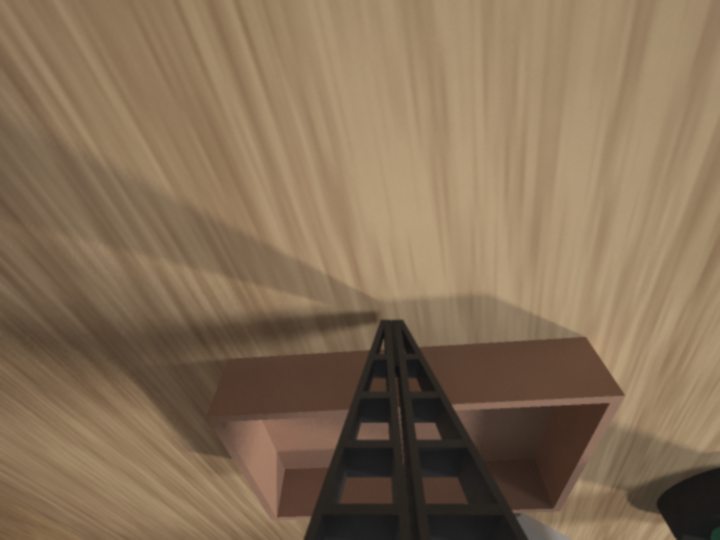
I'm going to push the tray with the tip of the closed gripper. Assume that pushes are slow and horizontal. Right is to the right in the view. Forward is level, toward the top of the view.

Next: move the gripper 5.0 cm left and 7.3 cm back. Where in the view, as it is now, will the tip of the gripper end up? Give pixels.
(286, 427)

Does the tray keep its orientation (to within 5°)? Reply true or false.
false

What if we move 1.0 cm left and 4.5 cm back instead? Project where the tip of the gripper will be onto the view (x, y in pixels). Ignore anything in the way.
(365, 394)
